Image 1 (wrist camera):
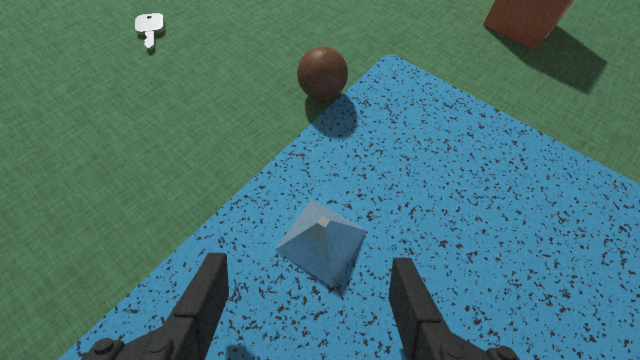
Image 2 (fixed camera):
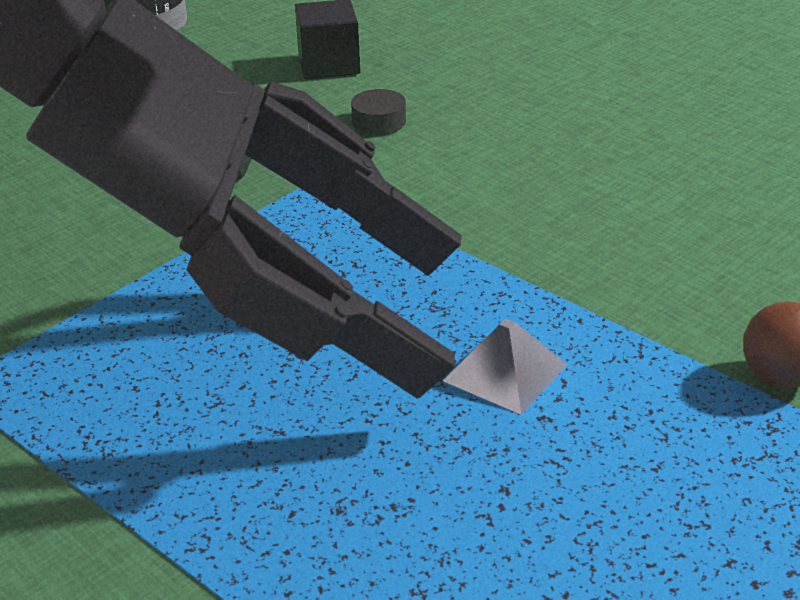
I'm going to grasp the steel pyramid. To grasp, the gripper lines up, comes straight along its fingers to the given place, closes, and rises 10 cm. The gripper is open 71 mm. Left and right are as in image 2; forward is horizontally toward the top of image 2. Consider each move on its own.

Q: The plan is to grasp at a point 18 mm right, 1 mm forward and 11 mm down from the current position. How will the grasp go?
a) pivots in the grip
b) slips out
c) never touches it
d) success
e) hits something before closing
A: b

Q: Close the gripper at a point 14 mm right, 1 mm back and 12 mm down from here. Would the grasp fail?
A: Yes.

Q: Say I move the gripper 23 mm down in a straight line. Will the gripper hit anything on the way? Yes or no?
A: Yes

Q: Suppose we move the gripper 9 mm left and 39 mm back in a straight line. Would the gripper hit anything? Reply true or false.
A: false

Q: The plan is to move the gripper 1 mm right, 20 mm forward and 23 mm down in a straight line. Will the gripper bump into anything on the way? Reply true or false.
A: true
